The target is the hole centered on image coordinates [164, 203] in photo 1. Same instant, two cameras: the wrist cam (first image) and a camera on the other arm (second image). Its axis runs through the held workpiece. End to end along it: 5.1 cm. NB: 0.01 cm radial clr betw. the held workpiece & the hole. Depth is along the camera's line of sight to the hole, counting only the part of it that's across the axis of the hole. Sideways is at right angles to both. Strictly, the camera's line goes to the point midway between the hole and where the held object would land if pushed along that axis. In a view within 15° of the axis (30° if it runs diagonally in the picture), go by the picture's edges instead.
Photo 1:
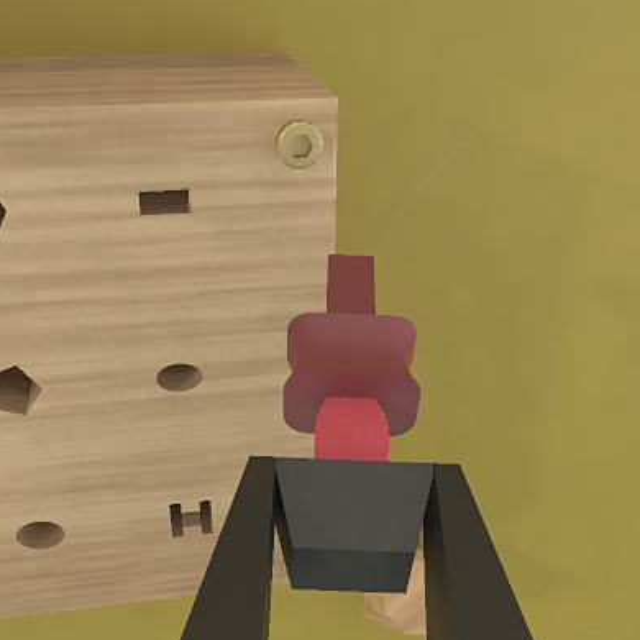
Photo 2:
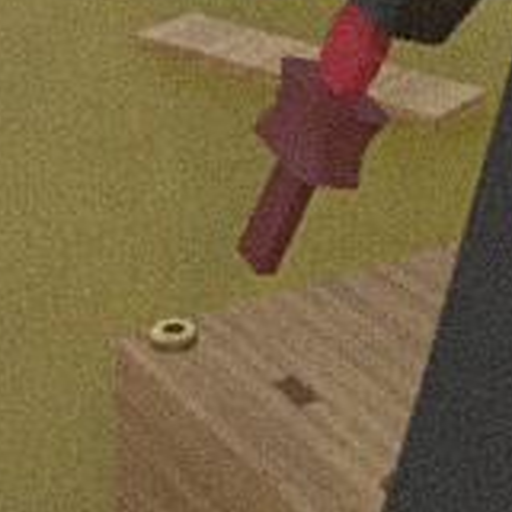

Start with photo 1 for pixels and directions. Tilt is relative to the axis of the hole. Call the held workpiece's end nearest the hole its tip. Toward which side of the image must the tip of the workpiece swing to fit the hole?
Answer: Left

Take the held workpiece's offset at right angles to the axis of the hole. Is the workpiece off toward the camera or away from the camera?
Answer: away from the camera

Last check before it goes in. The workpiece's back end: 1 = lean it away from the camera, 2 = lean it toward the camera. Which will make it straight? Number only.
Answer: 2

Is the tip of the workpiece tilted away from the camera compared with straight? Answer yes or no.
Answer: no

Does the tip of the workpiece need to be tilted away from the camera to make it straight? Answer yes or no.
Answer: yes

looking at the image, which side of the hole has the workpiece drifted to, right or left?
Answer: right

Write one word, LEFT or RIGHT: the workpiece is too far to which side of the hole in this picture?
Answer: RIGHT

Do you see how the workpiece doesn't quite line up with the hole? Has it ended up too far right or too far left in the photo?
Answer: It's ended up too far right.
